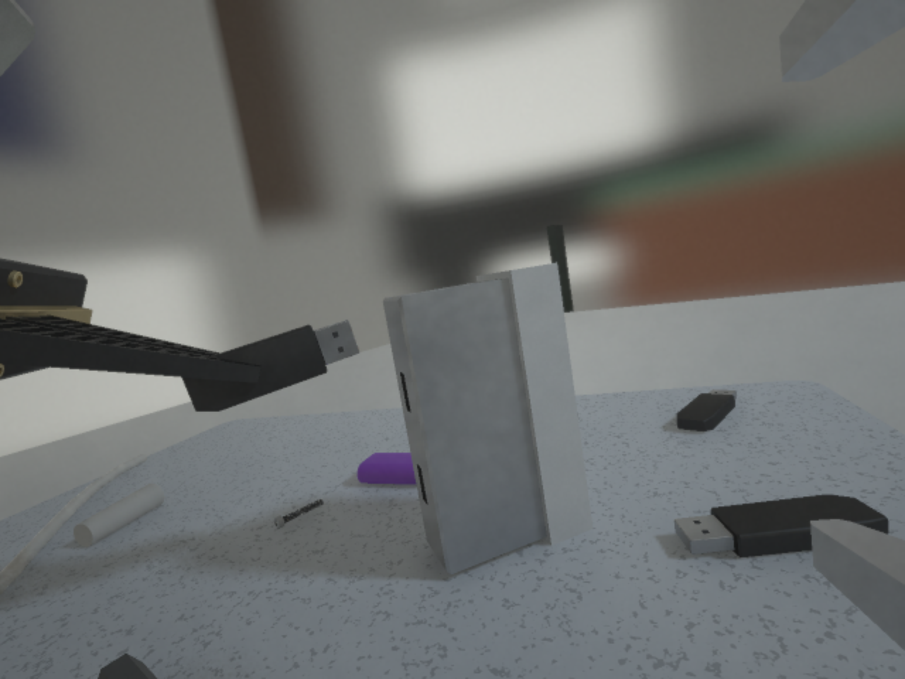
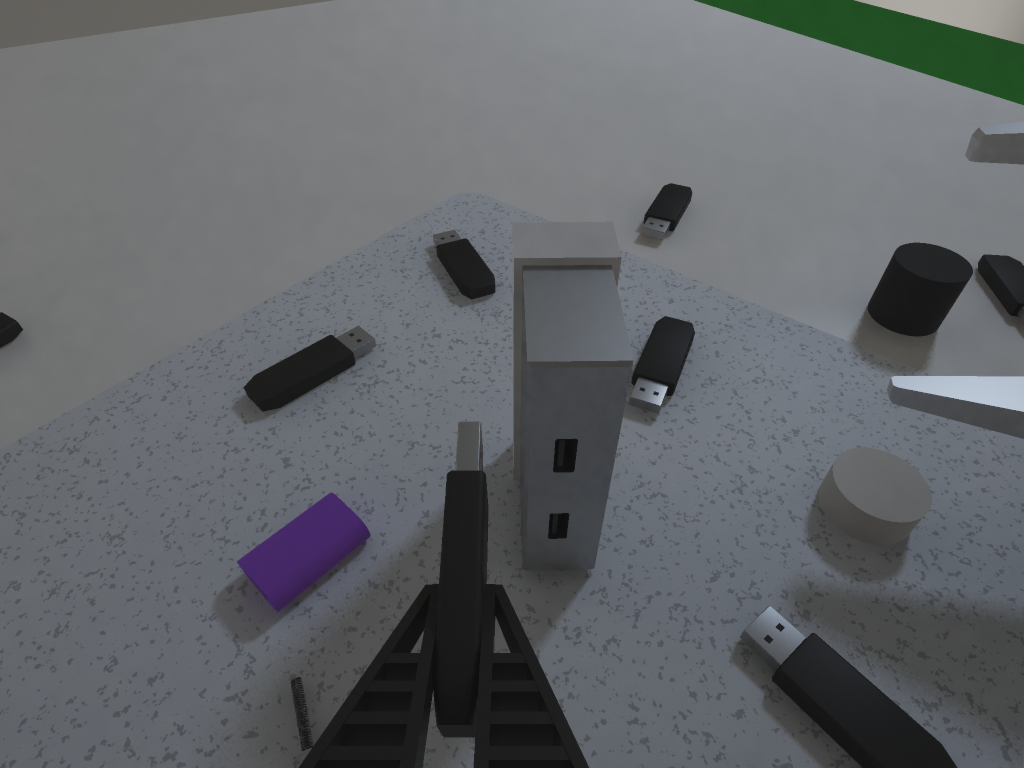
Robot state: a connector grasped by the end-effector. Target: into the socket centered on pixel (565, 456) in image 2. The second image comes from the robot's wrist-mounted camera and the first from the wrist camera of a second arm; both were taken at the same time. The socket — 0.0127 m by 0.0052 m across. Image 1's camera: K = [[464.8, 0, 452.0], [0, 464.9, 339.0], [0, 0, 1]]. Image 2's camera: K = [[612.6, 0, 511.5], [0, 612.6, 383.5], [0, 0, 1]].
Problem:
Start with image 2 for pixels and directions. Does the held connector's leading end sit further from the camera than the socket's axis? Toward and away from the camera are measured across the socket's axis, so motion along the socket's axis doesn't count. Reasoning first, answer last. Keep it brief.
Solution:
Image 2: tip at (471, 437), socket at (565, 456)
Image 1: tip at (353, 336), socket at (405, 392)
Let g be the gap along the axis, d the offset away from image 2's camera, and s the offset to the right in image 2
s ≈ -20.4 mm
In image 2 it looks -5.5 mm out along the axis: 0.79 g + 0.61 d + 0.05 s = -5.5
In image 1 it looks -22.8 mm across the axis (down is positive): 0.98 d + 0.19 s = -22.8
Solving: g = 9.2 mm, d = -19.3 mm
So: no

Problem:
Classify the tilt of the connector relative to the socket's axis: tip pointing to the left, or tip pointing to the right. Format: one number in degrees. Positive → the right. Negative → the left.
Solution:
1

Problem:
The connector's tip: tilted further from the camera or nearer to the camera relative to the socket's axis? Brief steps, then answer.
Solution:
If it were straight, the connector would be seen about 50° from end-on
It's seen about 58° from end-on
Its back end leans 58 - 50 = 8° further from the camera, so its tip points nearer to the camera
So: nearer

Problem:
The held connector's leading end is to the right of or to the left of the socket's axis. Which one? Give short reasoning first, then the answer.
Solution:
Tip at (471, 437), socket at (565, 456)
Gap along the axis ≈ 9.5 mm
Pushed straight in, it lands at (472, 403)
Its miss has a component of 90.4 px to the left
Scale that way ≈ 4.43 px/mm
Offset = 90.4 / 4.43 = 20.4 mm
So: left
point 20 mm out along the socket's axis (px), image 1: (341, 408)
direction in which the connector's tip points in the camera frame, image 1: [0.89, -0.33, 0.30]
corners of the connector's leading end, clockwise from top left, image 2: (458, 420), (481, 420), (483, 452), (462, 452)
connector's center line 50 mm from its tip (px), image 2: (458, 711)
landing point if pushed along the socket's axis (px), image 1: (380, 331)
